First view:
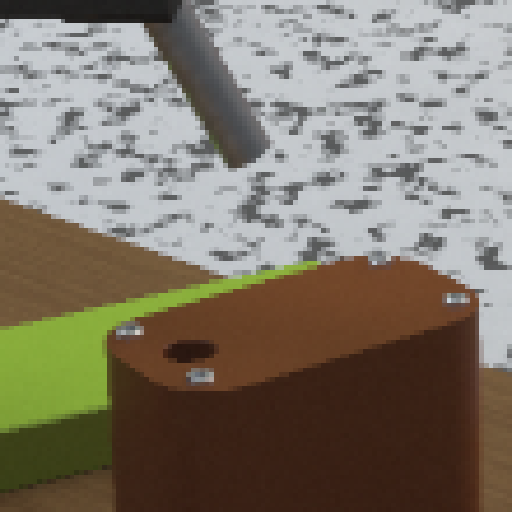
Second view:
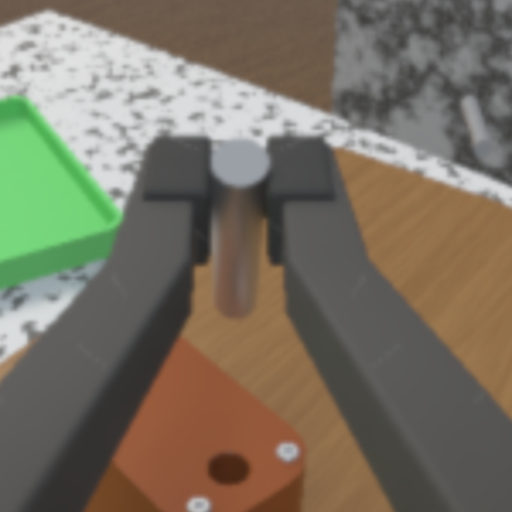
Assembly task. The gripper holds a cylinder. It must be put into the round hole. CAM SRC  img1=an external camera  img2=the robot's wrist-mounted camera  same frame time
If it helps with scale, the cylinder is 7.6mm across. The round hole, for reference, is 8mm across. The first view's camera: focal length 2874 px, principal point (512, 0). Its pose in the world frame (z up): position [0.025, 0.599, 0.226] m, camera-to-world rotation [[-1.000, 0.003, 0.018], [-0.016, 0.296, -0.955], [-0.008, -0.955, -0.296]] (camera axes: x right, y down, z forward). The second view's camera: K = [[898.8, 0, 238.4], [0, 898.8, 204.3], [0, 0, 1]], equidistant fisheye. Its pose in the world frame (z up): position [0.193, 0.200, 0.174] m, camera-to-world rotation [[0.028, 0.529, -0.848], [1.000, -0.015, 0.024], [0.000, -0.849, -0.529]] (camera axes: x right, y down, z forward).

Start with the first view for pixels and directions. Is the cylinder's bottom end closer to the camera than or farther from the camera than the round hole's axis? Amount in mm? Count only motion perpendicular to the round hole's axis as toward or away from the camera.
2.8 mm closer
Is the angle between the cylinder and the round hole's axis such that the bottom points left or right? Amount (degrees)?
27° right
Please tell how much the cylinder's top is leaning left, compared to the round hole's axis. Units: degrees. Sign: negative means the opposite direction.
+27
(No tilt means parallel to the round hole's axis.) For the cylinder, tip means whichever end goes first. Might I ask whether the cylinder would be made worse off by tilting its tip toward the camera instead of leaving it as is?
Yes
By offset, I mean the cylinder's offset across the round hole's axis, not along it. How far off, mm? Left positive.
-10.2 mm
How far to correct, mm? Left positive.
10.2 mm
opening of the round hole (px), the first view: (189, 350)
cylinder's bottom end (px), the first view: (250, 155)
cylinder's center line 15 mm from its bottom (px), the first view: (199, 70)
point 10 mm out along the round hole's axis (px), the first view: (186, 289)
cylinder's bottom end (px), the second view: (235, 298)
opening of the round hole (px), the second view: (229, 468)
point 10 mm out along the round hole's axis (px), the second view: (228, 431)
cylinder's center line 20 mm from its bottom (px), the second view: (237, 243)
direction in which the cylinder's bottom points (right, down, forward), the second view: [-0.02, 0.51, 0.86]
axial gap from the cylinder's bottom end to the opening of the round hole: 31.8 mm
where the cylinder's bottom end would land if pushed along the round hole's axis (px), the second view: (235, 427)
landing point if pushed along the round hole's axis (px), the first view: (257, 354)
